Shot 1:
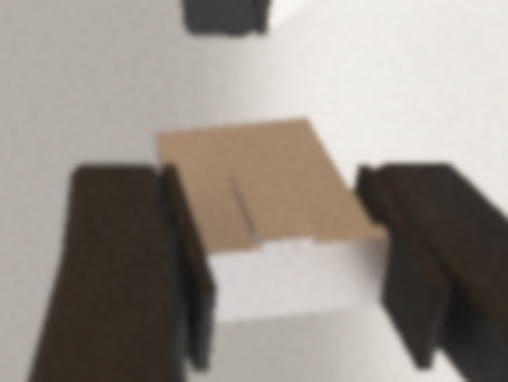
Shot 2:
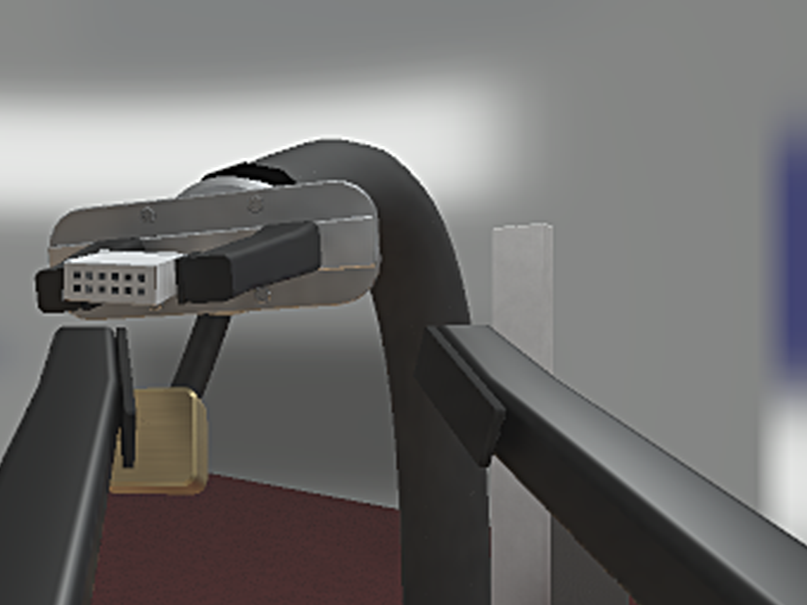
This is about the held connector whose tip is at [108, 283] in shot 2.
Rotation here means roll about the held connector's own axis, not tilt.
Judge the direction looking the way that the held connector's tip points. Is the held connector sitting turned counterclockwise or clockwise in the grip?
counterclockwise

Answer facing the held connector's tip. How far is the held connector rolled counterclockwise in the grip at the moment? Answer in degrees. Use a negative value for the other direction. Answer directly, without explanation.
-7
